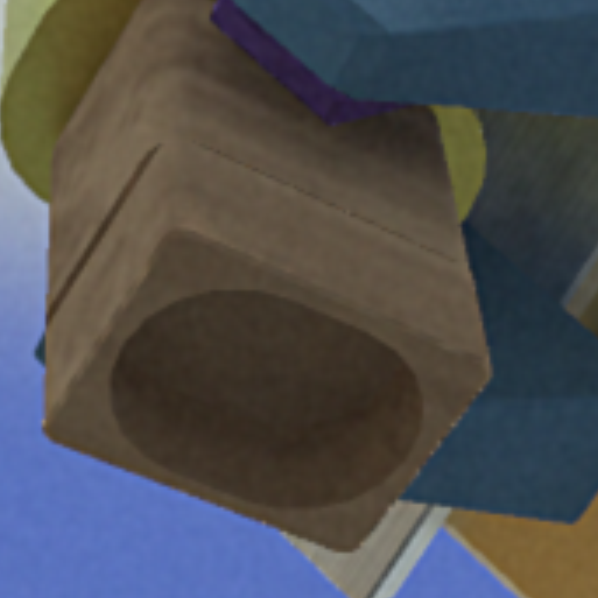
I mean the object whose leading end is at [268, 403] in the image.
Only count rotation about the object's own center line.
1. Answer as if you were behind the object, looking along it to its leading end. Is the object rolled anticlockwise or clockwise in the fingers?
anticlockwise

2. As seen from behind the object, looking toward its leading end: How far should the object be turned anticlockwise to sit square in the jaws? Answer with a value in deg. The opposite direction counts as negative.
-4

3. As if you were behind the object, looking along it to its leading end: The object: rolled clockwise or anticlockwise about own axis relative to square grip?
anticlockwise
